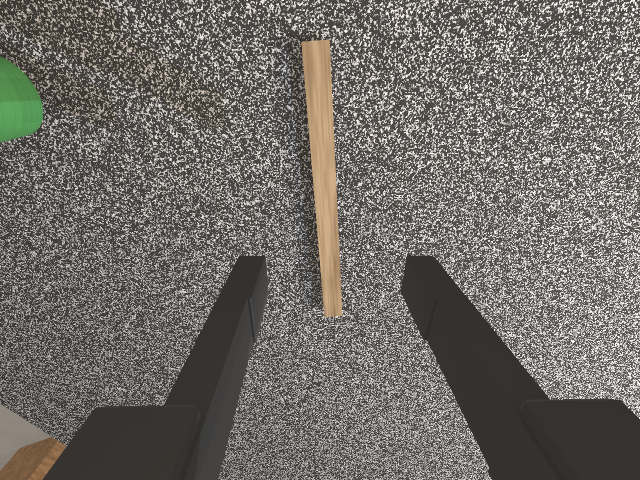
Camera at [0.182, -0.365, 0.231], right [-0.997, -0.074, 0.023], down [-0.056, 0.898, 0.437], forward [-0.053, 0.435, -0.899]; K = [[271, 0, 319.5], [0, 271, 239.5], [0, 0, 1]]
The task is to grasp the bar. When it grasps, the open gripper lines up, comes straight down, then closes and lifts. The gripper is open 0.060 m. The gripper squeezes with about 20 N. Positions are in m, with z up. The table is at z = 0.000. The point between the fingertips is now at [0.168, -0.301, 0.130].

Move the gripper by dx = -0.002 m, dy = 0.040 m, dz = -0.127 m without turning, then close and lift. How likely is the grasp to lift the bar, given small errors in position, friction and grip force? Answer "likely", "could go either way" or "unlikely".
likely

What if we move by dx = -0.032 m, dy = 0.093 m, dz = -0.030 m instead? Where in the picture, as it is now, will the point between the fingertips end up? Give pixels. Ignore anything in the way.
[364, 365]

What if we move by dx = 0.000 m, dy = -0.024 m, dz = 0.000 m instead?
[341, 223]

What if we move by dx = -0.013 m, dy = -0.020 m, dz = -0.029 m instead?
[361, 210]

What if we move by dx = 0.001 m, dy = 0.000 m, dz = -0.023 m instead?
[330, 249]

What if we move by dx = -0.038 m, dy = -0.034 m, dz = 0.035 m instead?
[495, 244]

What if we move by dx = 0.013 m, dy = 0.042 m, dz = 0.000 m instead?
[301, 343]

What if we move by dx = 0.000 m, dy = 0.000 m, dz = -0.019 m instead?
[332, 252]

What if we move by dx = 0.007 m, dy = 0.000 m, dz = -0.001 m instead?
[319, 272]
